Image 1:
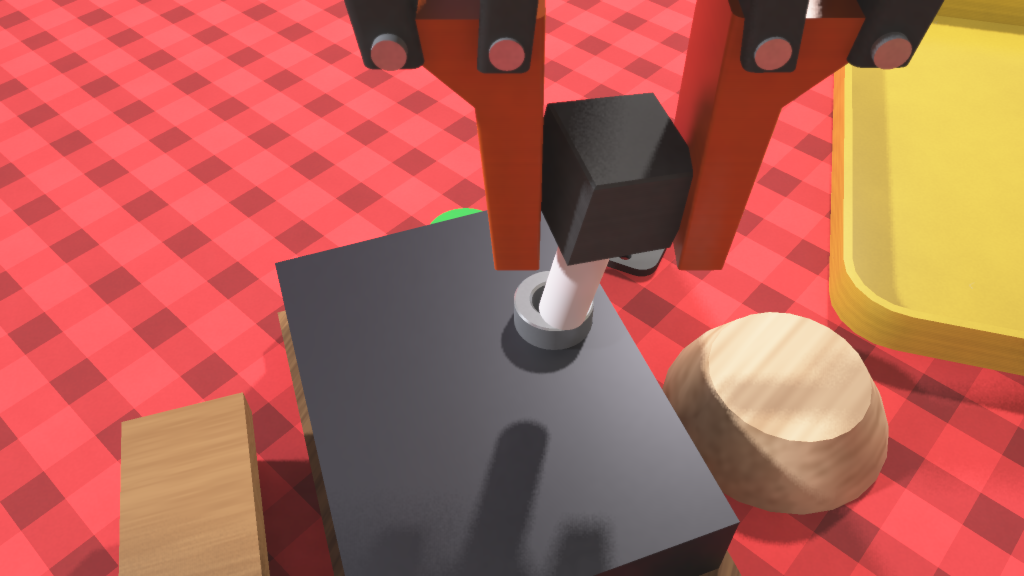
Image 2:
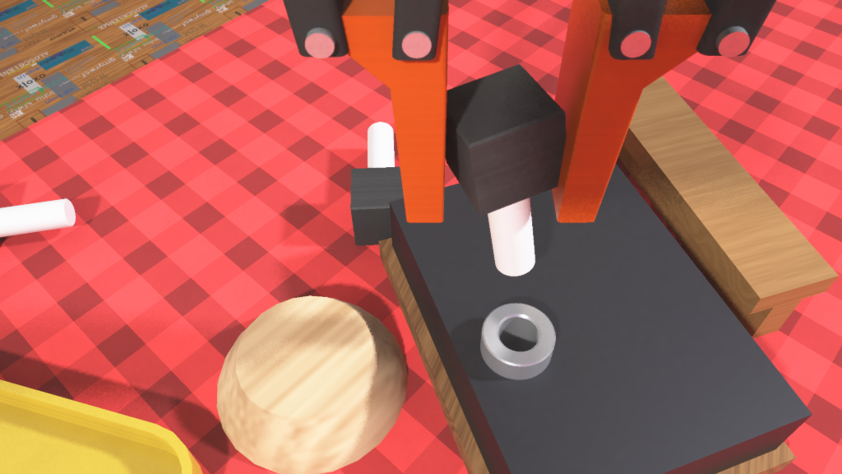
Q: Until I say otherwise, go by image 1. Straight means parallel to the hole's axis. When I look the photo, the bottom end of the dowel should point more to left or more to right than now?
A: right

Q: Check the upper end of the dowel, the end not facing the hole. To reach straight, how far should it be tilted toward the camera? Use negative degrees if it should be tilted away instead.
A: -4°

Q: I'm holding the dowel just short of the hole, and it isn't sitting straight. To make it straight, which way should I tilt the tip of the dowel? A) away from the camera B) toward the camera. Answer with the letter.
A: B

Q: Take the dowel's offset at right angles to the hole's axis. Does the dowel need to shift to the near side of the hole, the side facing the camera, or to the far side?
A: far

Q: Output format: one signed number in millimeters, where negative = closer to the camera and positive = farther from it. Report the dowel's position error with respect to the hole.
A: -13.4

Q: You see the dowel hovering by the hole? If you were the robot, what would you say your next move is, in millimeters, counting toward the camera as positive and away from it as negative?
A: -13.4 mm

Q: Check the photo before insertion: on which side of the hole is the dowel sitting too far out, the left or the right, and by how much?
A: The right, 1.9 mm

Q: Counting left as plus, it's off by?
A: -1.9 mm
